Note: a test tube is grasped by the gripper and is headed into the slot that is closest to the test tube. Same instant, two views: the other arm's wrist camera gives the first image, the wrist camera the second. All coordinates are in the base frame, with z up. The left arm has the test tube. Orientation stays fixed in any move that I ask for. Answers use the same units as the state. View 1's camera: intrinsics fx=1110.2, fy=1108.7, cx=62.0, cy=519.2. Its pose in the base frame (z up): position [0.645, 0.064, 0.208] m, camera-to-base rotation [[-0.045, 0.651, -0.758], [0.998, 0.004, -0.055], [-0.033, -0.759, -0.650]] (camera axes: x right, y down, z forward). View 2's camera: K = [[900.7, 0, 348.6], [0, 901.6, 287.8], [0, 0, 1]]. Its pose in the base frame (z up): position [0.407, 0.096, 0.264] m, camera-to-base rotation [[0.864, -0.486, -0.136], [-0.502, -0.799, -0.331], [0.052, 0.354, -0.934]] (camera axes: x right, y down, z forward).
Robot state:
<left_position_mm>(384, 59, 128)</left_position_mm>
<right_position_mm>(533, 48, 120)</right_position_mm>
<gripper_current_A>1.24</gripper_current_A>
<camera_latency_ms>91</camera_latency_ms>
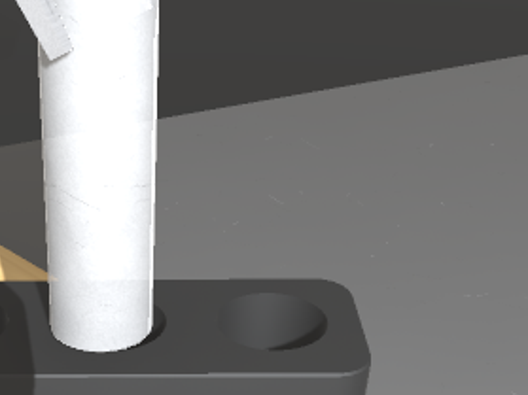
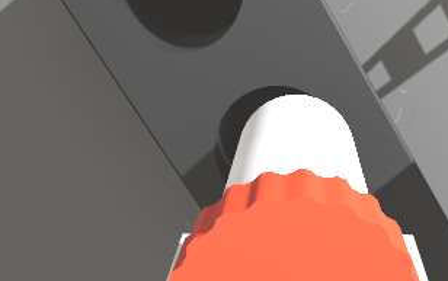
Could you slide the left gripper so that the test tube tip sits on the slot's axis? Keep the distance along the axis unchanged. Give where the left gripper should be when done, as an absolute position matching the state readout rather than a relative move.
(380, 62, 128)

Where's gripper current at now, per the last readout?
1.24 A

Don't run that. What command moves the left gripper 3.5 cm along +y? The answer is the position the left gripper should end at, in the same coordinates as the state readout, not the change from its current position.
(384, 94, 128)
